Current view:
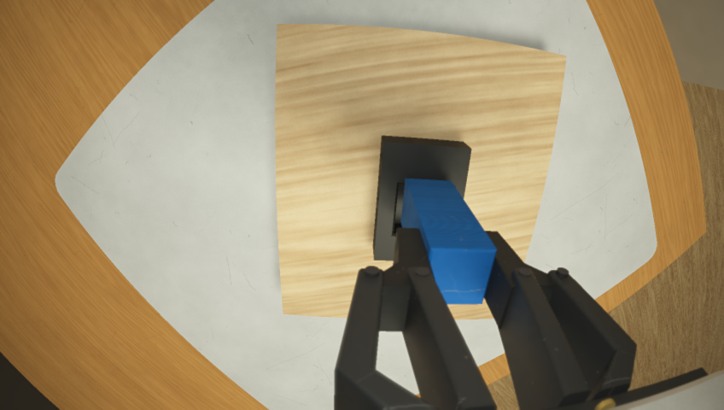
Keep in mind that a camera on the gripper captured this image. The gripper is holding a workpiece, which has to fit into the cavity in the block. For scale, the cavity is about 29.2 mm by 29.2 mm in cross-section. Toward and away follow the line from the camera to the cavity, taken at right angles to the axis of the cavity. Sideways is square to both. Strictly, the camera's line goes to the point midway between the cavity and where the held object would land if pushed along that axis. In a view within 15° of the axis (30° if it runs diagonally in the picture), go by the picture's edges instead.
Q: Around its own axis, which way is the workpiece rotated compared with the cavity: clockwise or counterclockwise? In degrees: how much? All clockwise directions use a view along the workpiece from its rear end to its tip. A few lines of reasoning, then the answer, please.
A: Across its tip, its midline runs from [404, 199] to [446, 201]
Matched to the cavity, that would run from [404, 199] to [446, 201]
So it's rolled about 0°
Final answer: 0°
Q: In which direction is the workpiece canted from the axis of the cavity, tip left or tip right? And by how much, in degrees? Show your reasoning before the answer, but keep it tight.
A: Tip at [425, 200]
50 mm back along its center line: [446, 248]
If it were straight, that would be at [446, 247]
The difference has a component of 0.3 px left
At about 2.47 px/mm, that's 0.3 / 2.47 = 0.1 mm
Its rear end leans asin(0.1 / 50) = 0° that way
Final answer: 0°
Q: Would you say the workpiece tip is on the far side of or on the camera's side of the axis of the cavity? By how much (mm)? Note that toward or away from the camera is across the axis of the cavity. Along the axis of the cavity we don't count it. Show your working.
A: Tip at [425, 200], cavity at [423, 211]
Gap along the axis ≈ 2.0 mm
Pushed straight in, it lands at [424, 199]
Its miss has a component of 10.7 px towards the camera
Scale that way ≈ 1.69 px/mm
Offset = 10.7 / 1.69 = 6.3 mm
Final answer: 6.3 mm to the camera's side
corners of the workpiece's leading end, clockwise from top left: [406, 179], [449, 181], [443, 220], [402, 219]
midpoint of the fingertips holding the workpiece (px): [445, 249]
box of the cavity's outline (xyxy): [393, 184, 453, 236]
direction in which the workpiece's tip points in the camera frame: [-0.01, -0.40, 0.92]
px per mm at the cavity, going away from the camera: 1.7
